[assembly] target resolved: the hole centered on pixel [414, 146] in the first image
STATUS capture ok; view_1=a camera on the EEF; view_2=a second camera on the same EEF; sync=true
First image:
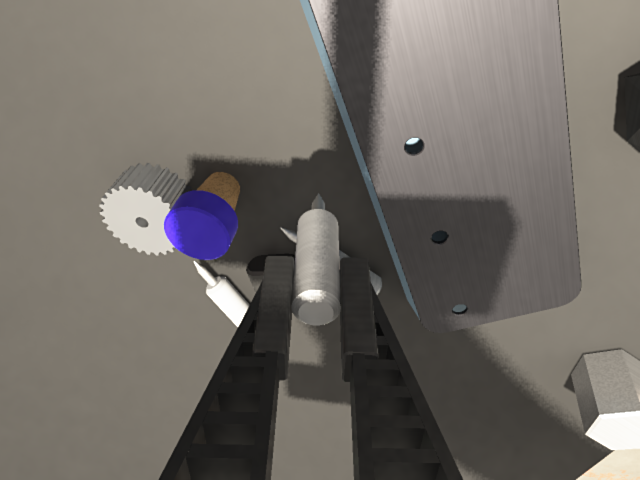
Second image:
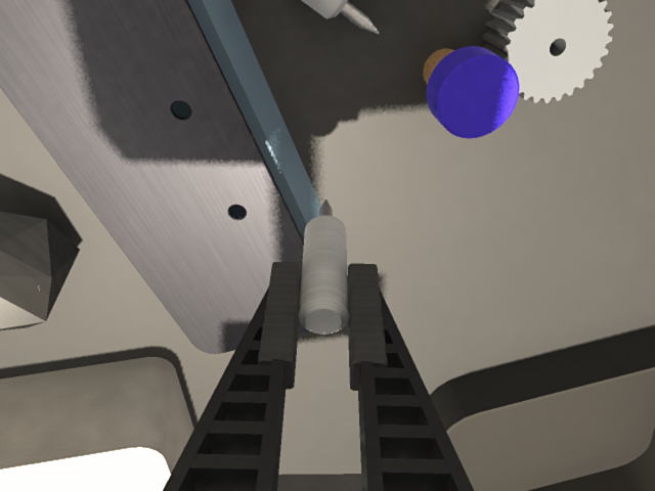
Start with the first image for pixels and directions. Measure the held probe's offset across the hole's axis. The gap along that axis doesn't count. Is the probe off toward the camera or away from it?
away
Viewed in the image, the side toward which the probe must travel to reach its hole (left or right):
Right
